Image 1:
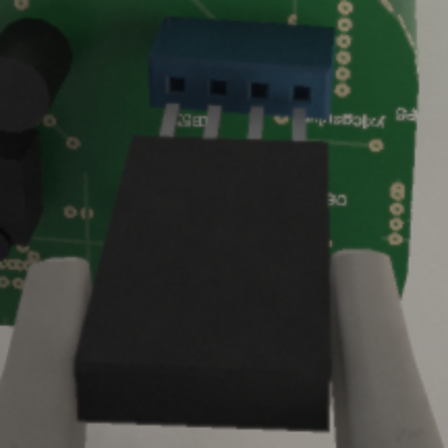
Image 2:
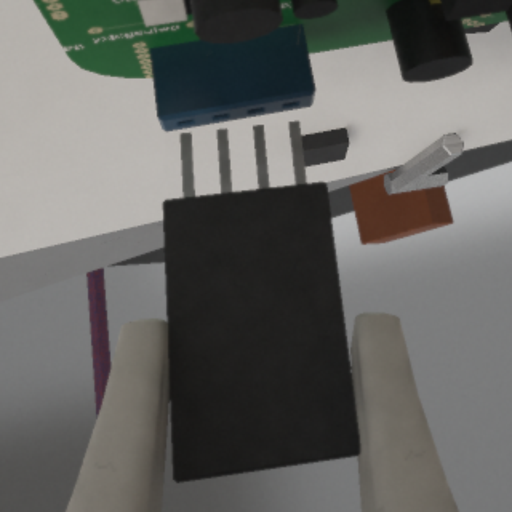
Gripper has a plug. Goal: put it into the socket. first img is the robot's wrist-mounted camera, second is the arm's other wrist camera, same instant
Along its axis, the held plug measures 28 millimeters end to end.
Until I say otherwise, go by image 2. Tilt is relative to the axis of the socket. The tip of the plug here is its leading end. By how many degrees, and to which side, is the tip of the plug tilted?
4° to the right
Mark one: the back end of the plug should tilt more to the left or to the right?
right
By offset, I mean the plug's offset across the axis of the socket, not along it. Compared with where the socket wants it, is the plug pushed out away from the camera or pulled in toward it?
Pulled in
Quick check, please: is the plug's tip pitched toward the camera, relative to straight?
No
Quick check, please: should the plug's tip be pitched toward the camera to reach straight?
Yes
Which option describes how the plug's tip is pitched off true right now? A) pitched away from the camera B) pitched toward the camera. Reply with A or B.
A
